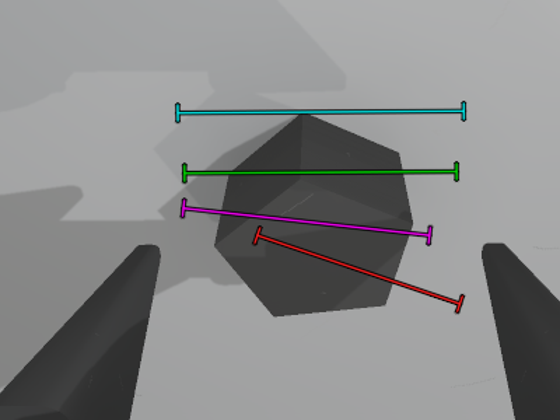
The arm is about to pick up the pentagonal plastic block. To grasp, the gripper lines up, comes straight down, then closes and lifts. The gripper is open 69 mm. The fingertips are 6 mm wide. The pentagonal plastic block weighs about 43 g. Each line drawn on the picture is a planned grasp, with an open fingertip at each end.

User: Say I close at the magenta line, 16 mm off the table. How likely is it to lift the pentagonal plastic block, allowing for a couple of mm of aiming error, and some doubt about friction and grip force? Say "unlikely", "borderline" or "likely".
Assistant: likely
